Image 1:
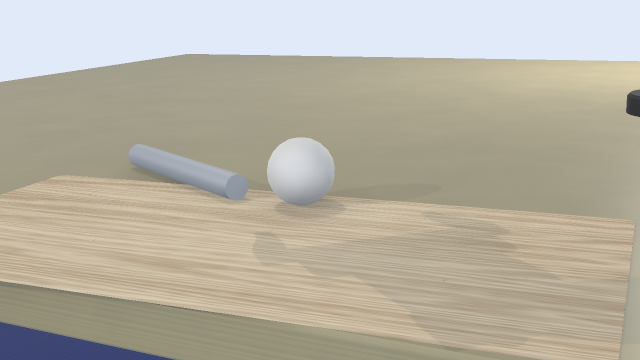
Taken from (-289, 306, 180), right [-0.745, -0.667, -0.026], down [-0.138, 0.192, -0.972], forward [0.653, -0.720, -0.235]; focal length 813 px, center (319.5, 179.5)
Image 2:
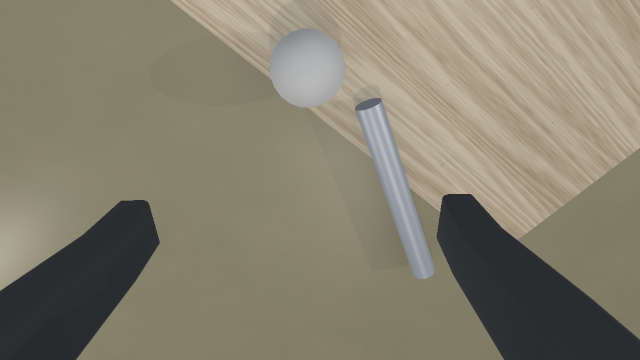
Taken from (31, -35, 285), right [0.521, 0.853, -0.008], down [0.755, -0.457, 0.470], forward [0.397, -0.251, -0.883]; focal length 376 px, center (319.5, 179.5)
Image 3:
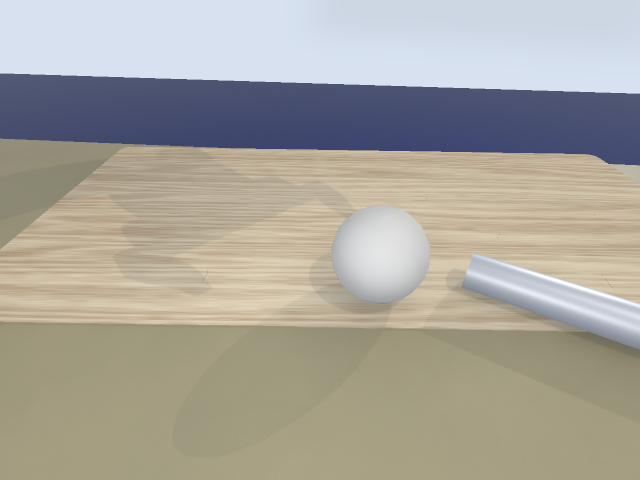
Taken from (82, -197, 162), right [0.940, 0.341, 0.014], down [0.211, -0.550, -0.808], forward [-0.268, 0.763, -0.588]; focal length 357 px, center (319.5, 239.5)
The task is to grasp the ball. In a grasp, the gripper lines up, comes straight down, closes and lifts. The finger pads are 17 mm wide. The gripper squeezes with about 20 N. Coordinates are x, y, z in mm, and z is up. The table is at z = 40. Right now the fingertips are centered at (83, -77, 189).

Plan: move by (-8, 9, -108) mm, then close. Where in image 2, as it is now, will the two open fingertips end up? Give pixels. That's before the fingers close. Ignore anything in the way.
(235, 93) and (395, 89)

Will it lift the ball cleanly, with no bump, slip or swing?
No.
